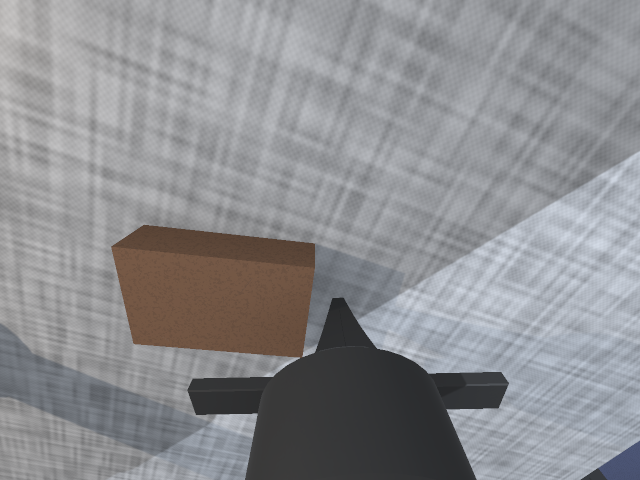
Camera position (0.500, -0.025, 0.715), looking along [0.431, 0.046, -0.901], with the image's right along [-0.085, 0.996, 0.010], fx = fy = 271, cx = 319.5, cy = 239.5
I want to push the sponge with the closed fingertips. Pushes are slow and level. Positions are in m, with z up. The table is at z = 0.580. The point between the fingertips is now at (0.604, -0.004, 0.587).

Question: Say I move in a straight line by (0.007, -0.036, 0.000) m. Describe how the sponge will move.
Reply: It slides, and turns clockwise by about 10° (seen from above).
